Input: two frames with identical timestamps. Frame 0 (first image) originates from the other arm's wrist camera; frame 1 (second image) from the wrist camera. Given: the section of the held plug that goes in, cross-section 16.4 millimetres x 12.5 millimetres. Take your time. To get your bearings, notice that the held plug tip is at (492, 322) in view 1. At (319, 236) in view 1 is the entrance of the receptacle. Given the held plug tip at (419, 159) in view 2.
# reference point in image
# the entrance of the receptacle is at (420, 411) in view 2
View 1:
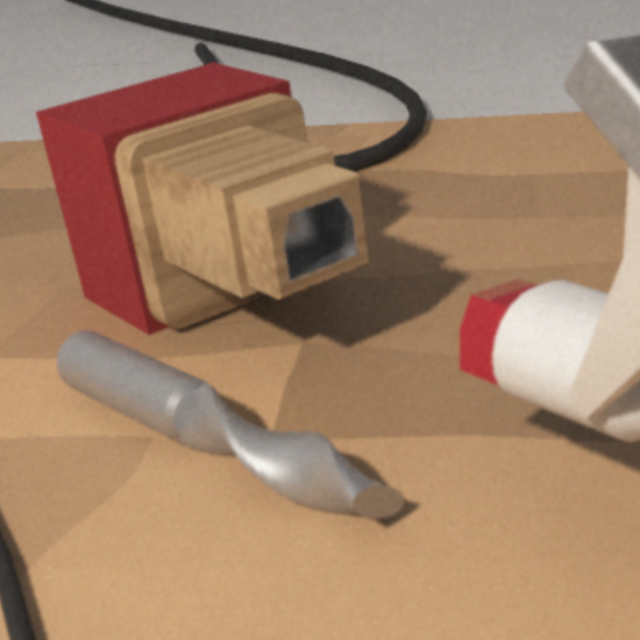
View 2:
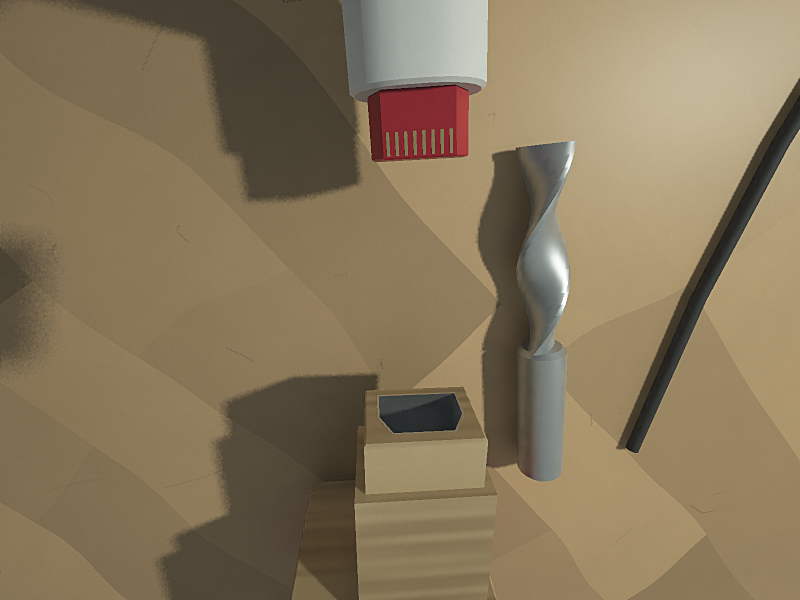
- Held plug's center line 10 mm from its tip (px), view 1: (537, 337)
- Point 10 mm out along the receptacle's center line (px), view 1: (350, 248)
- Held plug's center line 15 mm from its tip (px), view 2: (416, 59)
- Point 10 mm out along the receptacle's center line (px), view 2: (421, 367)
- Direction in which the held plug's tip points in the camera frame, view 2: [0.05, 0.95, 0.32]
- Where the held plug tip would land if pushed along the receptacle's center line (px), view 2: (416, 401)
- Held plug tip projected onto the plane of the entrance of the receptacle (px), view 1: (324, 254)
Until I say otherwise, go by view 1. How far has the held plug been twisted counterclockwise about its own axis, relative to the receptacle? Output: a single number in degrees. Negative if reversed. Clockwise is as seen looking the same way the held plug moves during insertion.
-6.7
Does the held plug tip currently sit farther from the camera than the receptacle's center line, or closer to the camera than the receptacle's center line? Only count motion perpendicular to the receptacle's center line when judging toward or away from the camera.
Farther
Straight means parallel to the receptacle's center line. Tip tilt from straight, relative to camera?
2.6° toward the camera.
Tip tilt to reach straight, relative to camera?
2.6° away from the camera.
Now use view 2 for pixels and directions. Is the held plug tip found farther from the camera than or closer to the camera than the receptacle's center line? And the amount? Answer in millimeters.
3.7 mm farther
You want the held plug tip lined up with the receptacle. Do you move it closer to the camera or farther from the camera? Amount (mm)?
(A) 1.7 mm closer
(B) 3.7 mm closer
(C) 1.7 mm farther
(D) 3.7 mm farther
B
